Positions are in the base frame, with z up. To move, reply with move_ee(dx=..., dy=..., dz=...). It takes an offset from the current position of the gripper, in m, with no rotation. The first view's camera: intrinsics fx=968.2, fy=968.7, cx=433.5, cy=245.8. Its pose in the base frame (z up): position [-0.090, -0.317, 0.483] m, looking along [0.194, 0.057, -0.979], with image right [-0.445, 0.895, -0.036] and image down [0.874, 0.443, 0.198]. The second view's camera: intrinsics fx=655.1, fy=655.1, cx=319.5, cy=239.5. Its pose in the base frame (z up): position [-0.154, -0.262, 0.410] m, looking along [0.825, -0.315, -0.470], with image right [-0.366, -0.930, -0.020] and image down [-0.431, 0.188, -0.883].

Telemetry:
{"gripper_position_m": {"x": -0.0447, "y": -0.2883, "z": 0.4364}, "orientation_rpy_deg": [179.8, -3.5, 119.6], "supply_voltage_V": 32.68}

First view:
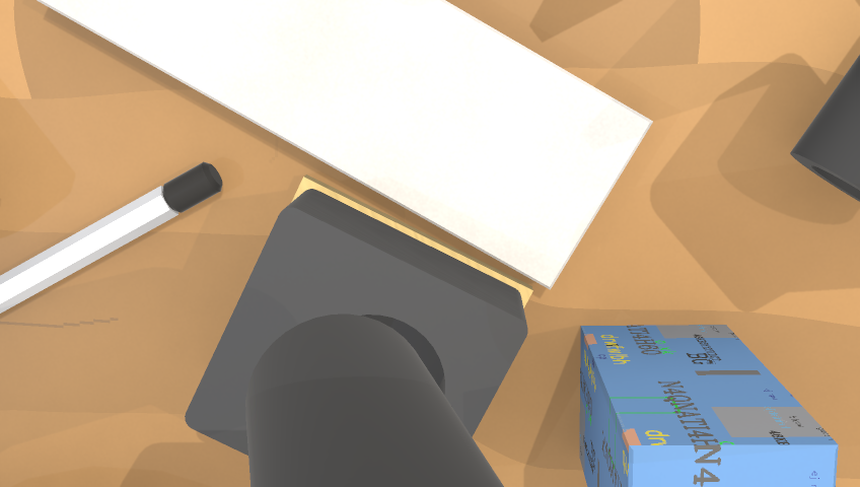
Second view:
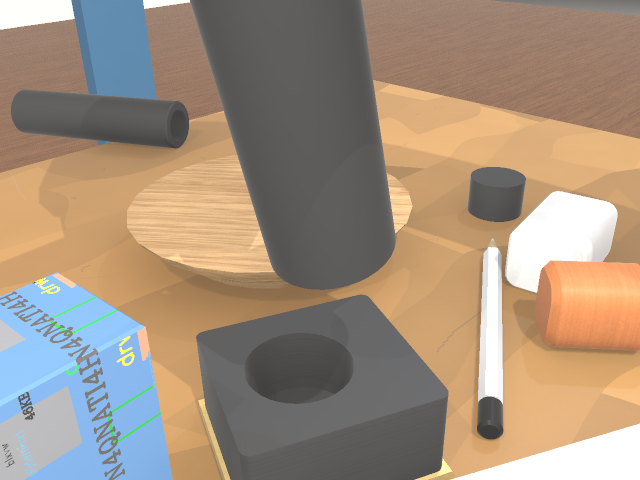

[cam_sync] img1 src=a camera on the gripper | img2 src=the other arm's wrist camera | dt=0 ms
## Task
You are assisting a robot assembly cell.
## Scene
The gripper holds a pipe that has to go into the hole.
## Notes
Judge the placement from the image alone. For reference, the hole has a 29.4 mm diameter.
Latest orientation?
[179.8, -3.5, 119.6]
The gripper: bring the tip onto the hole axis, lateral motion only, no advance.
move_ee(dx=0.0095, dy=0.0060, dz=0.0000)
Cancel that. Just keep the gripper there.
move_ee(dx=0.0000, dy=0.0000, dz=0.0000)
